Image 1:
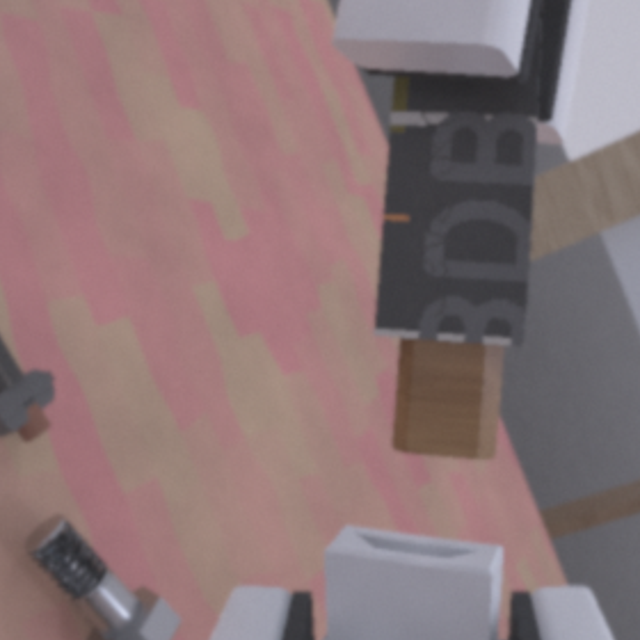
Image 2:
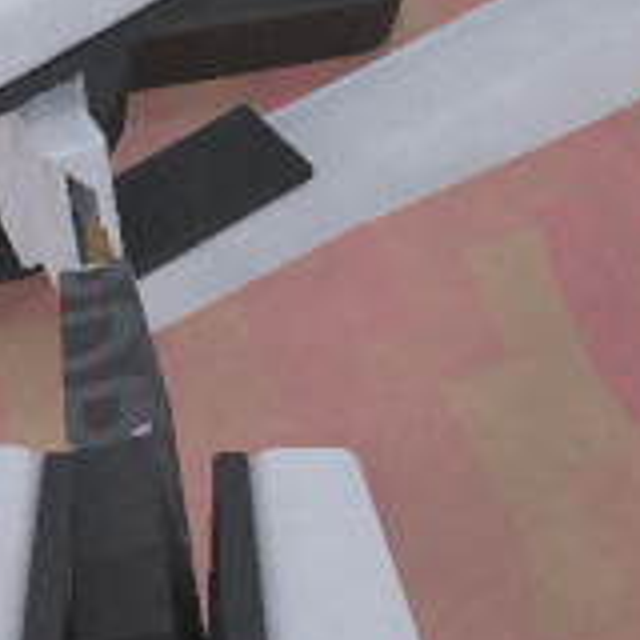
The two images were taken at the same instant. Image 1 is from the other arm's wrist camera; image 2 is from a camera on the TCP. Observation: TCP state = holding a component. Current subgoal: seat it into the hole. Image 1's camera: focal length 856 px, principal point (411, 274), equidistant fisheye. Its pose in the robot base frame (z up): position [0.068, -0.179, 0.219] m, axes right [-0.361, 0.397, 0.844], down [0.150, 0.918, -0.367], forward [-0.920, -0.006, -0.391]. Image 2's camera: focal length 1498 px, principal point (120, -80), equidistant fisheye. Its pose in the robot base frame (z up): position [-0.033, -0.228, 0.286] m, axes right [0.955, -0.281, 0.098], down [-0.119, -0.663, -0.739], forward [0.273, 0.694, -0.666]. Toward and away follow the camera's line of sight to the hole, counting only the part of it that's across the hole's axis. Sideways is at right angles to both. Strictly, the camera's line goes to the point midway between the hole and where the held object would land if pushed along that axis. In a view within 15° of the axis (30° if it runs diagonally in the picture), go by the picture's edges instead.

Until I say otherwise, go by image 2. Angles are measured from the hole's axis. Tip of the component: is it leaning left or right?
Right.

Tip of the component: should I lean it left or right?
Left.

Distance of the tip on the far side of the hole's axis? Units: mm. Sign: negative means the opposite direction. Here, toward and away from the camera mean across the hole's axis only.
-2.5

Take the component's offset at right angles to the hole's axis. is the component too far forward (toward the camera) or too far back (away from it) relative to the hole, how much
too far forward, 2.5 mm
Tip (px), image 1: (442, 455)
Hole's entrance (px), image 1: (414, 546)
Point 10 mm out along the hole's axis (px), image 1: (415, 453)
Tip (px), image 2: (108, 262)
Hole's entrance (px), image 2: (88, 231)
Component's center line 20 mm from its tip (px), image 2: (122, 407)
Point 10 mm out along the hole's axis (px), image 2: (121, 285)
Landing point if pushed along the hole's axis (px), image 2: (76, 210)
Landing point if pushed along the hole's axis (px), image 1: (440, 546)

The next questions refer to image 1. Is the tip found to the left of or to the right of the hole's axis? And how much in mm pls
Right, 2.5 mm

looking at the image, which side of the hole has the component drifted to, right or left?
right
